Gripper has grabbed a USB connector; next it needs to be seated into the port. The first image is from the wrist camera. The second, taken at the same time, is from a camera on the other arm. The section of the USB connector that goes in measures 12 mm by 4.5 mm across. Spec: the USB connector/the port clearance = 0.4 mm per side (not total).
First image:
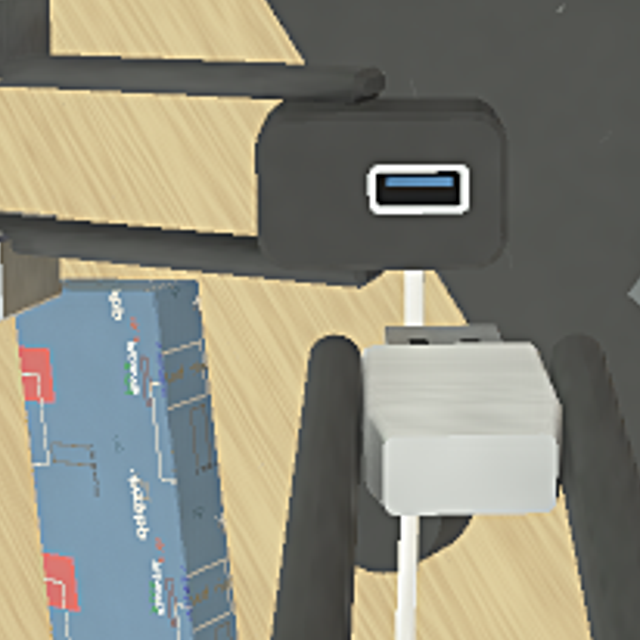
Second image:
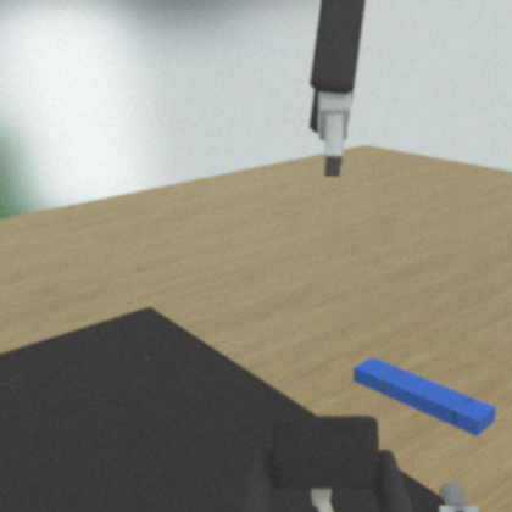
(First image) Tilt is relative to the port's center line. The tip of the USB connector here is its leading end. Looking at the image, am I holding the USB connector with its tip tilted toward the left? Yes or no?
Yes
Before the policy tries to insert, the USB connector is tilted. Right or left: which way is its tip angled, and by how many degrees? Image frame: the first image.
Left, 2 degrees
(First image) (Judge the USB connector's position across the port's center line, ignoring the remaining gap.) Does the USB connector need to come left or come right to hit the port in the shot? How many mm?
Left, 0.9 mm
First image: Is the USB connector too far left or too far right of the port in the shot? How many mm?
Right, 0.9 mm
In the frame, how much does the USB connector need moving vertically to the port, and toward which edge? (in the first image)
3.3 mm, toward the top edge
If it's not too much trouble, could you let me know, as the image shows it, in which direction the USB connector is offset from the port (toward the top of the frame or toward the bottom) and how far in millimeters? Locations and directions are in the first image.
Toward the bottom of the frame, 3.3 mm
